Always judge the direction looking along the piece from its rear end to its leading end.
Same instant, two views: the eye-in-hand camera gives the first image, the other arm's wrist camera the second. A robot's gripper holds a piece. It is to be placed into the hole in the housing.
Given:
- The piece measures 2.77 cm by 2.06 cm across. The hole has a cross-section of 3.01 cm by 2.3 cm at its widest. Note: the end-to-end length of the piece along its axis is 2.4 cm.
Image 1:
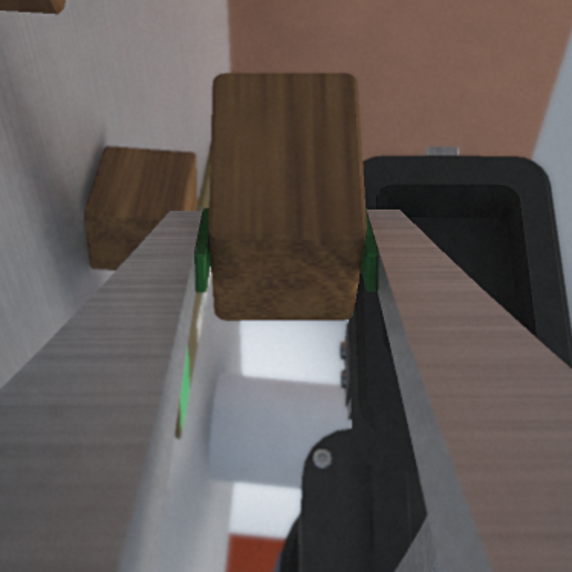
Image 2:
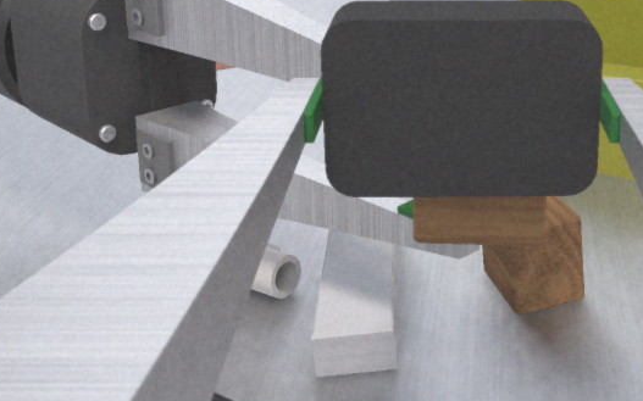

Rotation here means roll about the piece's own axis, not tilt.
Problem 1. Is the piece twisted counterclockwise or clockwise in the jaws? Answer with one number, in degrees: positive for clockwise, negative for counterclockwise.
0
